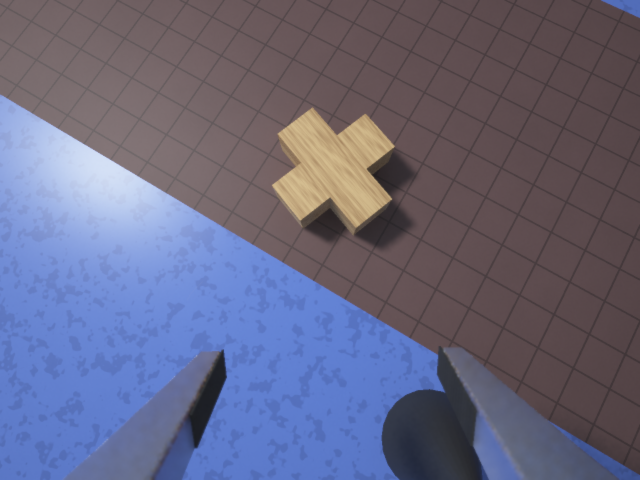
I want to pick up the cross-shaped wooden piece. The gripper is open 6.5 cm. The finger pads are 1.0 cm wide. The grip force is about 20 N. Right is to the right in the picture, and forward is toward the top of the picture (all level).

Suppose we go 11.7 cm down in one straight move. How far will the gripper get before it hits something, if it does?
About 11.1 cm
